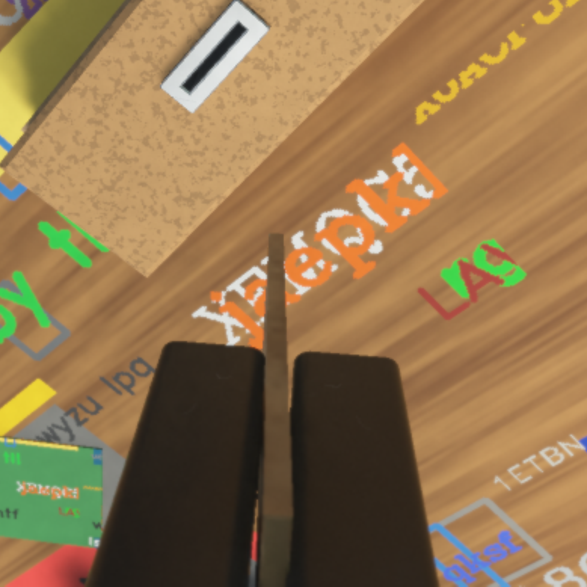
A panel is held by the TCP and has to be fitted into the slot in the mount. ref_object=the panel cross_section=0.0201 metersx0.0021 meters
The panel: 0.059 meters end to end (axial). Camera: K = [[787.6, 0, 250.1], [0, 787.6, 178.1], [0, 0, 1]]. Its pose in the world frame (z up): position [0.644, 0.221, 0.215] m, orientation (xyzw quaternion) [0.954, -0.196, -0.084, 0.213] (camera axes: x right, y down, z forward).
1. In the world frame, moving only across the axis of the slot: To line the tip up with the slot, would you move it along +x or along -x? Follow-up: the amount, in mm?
11.6 mm -x

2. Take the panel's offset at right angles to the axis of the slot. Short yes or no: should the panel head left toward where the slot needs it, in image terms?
Yes

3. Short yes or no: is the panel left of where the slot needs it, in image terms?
No

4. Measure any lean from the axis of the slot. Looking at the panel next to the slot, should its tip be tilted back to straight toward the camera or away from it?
Its tip should be tilted back toward the camera.

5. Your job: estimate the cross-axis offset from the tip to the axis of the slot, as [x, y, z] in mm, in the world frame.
[-11.6, 17.8, 0.0]

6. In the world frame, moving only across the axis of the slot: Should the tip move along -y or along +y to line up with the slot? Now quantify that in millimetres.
17.8 mm +y

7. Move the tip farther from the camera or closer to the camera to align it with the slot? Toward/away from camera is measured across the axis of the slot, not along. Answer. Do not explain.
Closer

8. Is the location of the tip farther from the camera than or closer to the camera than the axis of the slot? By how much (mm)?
7.5 mm farther

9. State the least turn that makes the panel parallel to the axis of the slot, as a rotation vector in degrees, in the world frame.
[8, -7, 0]

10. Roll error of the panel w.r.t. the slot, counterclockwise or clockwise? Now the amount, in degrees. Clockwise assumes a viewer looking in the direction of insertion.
39° counterclockwise
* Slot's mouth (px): [213, 58]
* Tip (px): [272, 296]
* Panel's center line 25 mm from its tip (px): [271, 386]
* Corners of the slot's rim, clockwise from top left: [238, 22], [246, 30], [189, 93], [181, 86]
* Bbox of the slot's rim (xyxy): [181, 22, 246, 93]
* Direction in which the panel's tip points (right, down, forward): [0.03, -0.28, 0.96]
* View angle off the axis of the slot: 19°
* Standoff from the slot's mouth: 78.0 mm
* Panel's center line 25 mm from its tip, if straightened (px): [261, 417]
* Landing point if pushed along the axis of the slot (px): [289, 107]
